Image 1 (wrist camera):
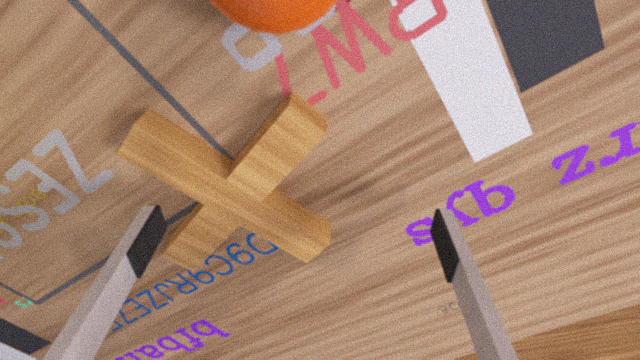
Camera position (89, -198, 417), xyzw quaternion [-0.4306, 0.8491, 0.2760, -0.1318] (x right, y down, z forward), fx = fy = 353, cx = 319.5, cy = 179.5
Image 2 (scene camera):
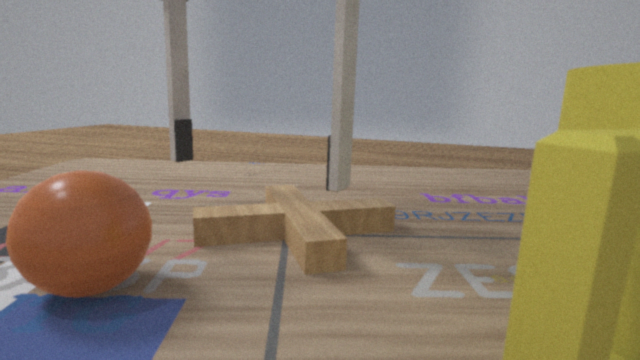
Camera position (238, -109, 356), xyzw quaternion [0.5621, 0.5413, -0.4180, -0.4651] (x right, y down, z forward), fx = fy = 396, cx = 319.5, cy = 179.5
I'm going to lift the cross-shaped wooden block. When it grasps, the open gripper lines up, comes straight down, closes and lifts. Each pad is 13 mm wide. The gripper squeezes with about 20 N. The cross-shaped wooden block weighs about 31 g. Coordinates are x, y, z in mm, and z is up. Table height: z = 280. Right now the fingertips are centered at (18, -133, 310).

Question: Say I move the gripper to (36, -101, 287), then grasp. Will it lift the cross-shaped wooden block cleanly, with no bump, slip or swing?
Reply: Yes

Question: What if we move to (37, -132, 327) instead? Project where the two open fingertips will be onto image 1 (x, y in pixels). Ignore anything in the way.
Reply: (99, 218) and (416, 222)

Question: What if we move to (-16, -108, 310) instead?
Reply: (187, 283) and (415, 287)

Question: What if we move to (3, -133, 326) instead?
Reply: (179, 266) and (459, 270)
